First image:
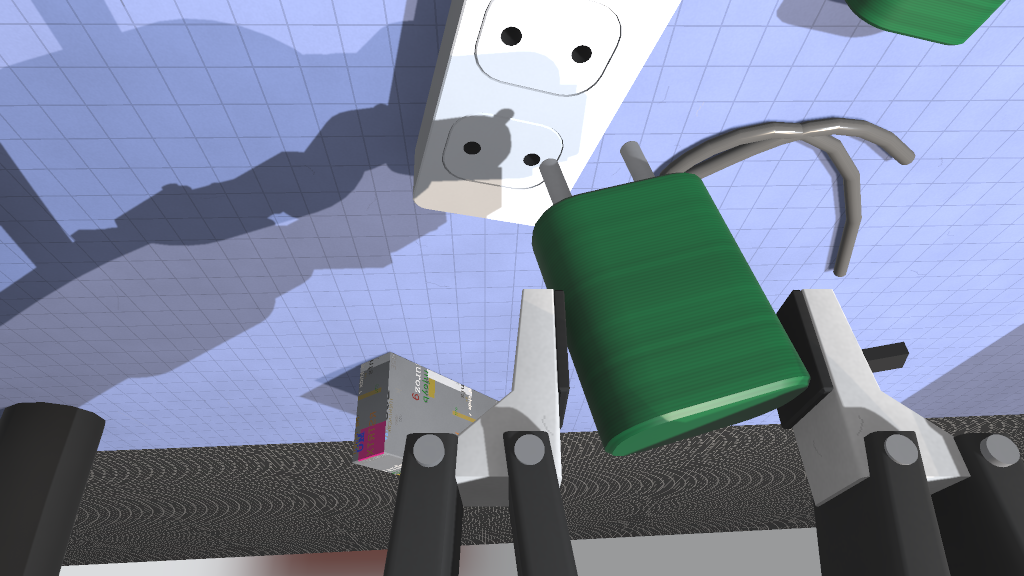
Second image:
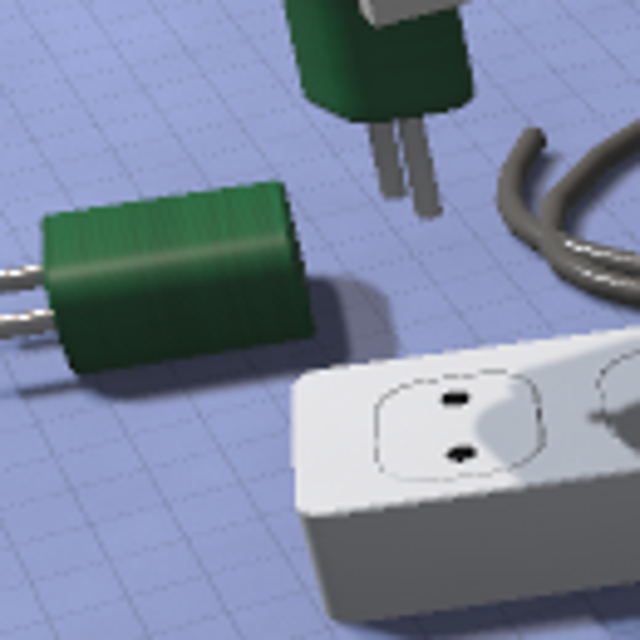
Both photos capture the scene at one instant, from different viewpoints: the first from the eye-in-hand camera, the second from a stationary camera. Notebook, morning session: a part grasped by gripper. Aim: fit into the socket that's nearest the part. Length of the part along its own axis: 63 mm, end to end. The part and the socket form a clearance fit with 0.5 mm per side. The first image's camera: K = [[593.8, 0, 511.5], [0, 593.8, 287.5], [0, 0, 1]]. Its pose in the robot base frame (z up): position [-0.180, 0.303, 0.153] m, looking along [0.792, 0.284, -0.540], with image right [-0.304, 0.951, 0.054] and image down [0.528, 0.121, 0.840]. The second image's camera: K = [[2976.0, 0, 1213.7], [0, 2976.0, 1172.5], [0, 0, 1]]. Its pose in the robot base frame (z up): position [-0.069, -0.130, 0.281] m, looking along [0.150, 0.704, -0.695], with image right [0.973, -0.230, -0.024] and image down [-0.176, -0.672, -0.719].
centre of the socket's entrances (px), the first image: [547, 45]
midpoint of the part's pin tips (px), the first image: [588, 155]
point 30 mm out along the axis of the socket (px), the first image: [558, 128]
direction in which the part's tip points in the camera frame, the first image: [-0.28, -0.85, 0.46]
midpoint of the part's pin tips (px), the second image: [412, 207]
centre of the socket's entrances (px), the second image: [458, 425]
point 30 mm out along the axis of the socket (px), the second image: [422, 263]
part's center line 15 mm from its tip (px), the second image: [392, 112]
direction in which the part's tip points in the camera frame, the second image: [0.08, 0.86, 0.51]
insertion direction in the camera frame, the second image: [0.02, 0.72, 0.69]
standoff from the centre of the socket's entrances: 36.7 mm
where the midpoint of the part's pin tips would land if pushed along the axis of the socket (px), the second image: [456, 407]
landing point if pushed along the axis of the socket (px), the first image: [570, 51]
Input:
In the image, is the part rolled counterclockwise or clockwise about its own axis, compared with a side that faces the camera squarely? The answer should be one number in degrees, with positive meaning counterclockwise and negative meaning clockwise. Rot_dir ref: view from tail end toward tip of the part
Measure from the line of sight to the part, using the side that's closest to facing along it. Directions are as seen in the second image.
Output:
14.8
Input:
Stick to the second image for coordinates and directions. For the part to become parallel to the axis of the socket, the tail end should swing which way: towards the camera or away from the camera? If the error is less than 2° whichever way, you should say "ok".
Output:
towards
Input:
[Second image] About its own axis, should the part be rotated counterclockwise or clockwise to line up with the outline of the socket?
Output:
clockwise
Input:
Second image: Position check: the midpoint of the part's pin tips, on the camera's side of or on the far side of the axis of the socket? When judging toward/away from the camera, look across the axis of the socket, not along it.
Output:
far side
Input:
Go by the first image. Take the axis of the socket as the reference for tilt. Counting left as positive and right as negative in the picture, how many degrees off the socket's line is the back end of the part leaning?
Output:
-11.8°
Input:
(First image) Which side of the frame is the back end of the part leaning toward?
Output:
Right
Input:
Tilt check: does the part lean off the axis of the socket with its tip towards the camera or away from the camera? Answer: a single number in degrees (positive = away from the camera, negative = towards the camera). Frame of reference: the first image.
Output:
-6.8
